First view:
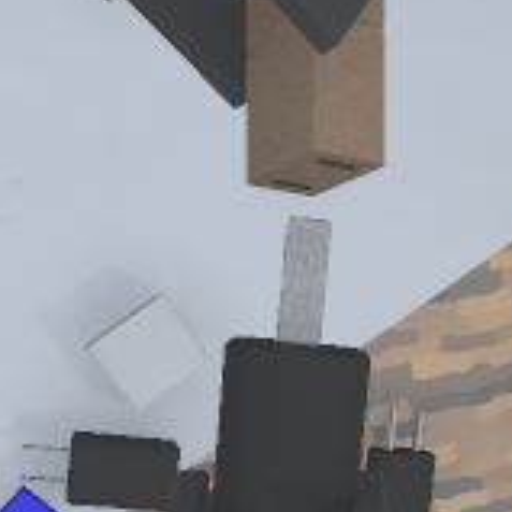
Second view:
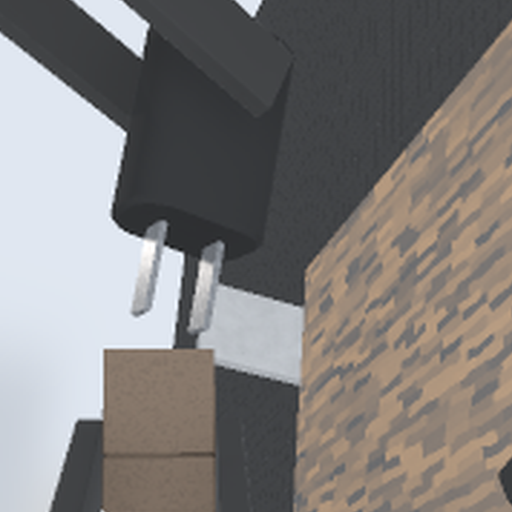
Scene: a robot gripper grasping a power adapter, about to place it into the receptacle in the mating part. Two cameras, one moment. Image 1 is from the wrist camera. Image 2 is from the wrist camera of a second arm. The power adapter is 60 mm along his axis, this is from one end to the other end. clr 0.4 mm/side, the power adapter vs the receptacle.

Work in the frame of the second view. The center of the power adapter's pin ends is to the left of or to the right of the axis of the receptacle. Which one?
right
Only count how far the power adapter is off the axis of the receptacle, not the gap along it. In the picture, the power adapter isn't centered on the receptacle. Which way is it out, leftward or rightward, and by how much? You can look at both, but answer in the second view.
Rightward, 2 mm
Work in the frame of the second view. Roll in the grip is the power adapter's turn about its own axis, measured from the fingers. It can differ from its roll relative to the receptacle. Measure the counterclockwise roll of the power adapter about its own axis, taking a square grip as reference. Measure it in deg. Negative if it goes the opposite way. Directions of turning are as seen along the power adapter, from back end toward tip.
-4.1
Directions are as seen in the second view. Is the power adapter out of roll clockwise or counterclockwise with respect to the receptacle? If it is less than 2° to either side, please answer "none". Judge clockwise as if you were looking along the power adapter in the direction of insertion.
counterclockwise
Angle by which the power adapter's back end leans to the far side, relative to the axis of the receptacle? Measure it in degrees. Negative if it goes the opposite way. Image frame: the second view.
-0.8
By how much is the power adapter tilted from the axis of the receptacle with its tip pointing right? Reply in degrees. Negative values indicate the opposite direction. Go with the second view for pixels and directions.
-10.0
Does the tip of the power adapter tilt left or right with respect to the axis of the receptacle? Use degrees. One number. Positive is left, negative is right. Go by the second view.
10.0
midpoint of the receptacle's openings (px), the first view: (313, 175)
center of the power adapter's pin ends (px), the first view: (308, 222)
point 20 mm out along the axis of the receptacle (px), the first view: (314, 307)
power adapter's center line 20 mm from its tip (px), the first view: (296, 353)
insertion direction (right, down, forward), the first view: [0.00, -1.00, -0.01]
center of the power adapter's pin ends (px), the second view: (169, 323)
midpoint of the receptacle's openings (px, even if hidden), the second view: (160, 357)
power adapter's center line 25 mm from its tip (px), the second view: (192, 203)
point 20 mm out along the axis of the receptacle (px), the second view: (160, 257)
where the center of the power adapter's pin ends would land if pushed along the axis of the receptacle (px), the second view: (169, 357)
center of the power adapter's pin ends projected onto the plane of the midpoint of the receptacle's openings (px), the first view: (308, 178)
